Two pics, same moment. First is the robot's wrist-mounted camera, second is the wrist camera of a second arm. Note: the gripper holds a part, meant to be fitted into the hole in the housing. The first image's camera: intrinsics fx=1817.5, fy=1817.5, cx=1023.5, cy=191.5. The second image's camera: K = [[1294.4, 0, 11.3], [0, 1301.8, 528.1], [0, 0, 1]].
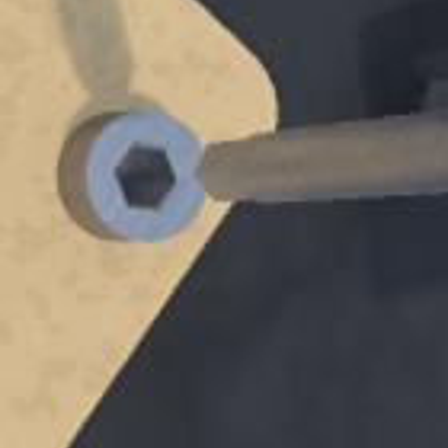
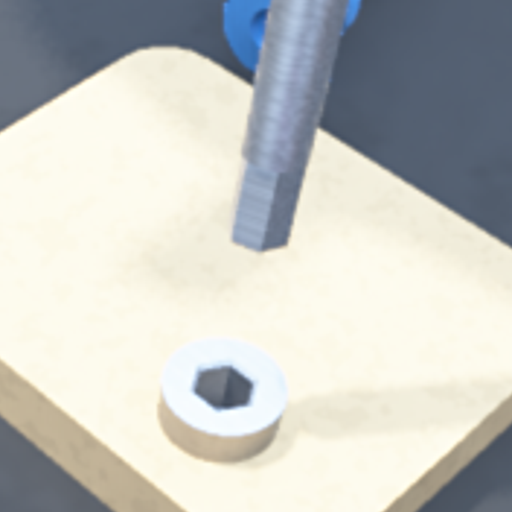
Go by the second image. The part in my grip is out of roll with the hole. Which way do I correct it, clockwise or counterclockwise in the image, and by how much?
Clockwise, by 13°.
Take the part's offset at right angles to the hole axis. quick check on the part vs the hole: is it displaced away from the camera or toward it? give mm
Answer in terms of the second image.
away from the camera, 4.2 mm
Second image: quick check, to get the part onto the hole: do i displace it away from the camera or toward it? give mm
toward the camera, 4.2 mm
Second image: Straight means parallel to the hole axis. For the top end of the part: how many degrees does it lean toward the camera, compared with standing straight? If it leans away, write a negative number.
-14°
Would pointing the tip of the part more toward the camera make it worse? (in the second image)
Yes
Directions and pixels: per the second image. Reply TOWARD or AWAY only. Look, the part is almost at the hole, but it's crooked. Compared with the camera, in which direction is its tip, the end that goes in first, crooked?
TOWARD
